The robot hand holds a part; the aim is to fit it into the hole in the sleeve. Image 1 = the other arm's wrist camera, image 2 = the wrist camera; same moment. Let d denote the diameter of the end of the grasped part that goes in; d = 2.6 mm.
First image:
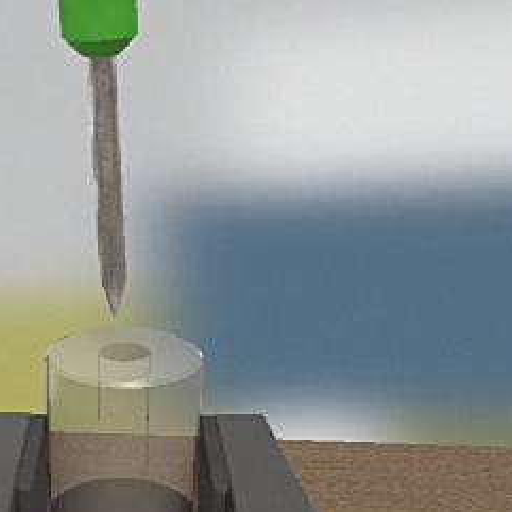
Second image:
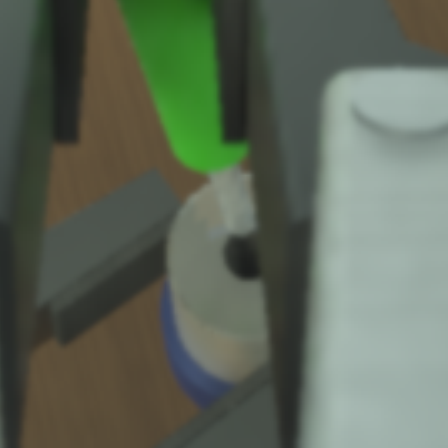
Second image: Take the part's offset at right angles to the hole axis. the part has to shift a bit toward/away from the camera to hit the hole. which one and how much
toward, 0.8 mm

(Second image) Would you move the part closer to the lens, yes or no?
Yes

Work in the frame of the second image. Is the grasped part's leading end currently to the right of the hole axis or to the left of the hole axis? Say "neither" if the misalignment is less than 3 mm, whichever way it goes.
neither

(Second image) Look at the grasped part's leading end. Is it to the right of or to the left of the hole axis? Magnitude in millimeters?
Left, 0.5 mm
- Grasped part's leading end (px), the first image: [115, 315]
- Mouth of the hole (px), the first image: [124, 352]
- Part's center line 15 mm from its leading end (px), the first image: [106, 165]
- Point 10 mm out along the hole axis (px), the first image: [125, 254]
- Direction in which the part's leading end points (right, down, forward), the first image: [0.04, 0.91, 0.42]
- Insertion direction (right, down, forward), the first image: [-0.02, 0.94, 0.35]
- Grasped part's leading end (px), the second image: [243, 233]
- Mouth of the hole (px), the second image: [249, 254]
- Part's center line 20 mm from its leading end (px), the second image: [220, 159]
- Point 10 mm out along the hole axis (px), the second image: [249, 221]
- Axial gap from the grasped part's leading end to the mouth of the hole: 3.8 mm
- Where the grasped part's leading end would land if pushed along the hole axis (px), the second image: [244, 245]
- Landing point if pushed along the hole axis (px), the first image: [115, 351]
